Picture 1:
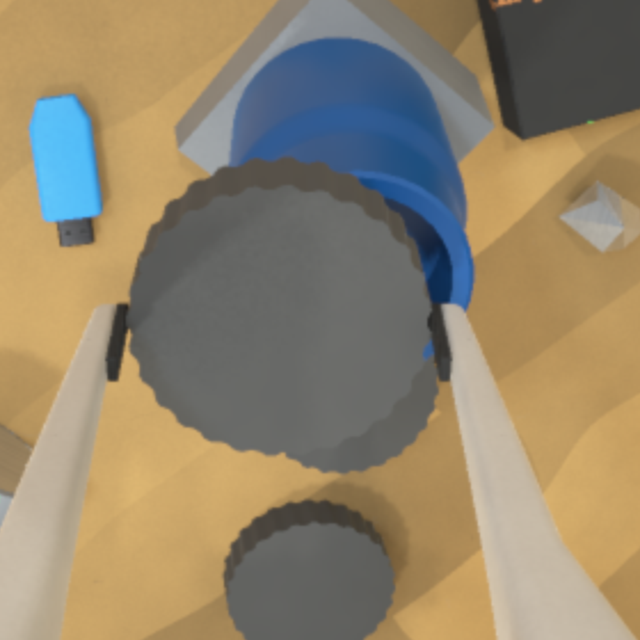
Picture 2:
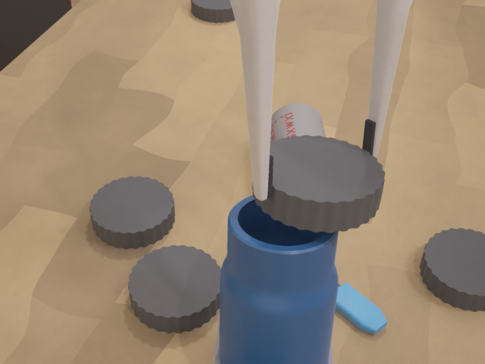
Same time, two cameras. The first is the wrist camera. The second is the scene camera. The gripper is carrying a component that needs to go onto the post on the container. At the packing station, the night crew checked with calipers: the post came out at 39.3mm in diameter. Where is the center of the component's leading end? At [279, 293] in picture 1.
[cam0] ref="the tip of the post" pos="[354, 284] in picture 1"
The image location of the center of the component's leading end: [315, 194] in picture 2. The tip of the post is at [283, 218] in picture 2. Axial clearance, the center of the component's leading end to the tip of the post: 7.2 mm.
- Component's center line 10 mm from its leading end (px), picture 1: [278, 323]
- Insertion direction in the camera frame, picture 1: [0.00, -0.49, 0.87]
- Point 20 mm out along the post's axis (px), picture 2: [287, 169]
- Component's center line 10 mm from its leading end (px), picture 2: [318, 170]
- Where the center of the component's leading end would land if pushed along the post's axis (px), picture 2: [313, 211]
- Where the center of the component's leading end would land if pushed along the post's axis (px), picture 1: [279, 271]
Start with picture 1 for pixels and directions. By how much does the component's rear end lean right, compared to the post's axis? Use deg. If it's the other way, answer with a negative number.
-0.1
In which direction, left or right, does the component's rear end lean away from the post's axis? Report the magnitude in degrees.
Left, 0.1°
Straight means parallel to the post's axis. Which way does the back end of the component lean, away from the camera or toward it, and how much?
Toward the camera, 2.6 degrees.
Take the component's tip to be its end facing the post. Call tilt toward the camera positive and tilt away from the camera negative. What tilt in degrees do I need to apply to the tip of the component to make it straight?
+2.6°
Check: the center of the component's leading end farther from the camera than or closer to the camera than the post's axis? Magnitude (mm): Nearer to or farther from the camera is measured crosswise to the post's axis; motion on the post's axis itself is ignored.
Closer, 3.2 mm
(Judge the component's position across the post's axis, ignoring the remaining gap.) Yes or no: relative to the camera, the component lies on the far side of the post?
No
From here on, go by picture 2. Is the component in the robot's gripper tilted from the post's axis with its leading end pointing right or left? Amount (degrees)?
Left, 2.0°
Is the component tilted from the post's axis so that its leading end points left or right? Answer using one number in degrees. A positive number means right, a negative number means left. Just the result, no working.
-2.0
